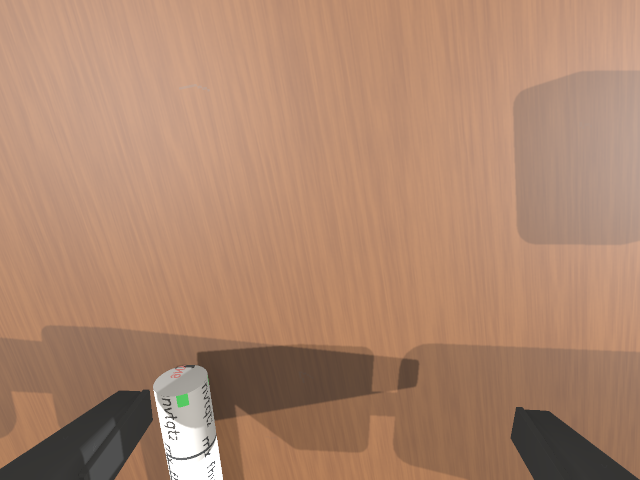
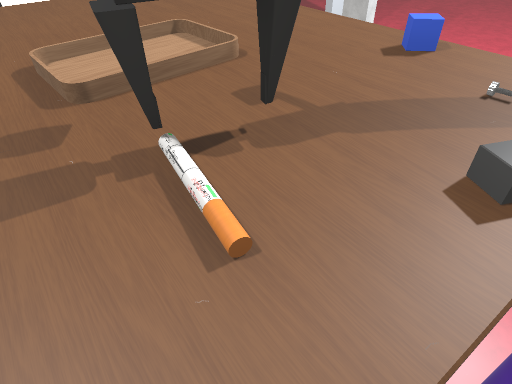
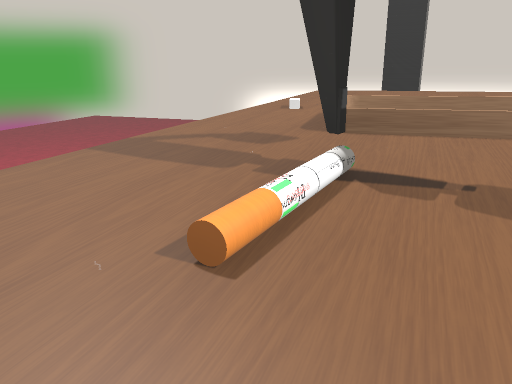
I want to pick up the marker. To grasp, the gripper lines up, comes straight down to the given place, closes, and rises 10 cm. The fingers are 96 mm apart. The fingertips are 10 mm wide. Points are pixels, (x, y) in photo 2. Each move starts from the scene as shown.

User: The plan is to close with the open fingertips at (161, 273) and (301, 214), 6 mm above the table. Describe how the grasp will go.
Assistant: It's held firmly, and lifts cleanly.

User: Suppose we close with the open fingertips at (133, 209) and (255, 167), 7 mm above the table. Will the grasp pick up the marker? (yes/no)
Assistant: yes

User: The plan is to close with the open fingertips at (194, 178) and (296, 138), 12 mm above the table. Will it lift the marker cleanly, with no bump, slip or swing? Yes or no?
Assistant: No

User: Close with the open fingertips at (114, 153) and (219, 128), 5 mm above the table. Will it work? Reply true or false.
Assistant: false

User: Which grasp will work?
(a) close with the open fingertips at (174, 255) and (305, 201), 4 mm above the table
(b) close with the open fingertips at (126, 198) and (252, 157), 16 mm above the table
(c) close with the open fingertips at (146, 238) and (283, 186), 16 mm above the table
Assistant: (a)
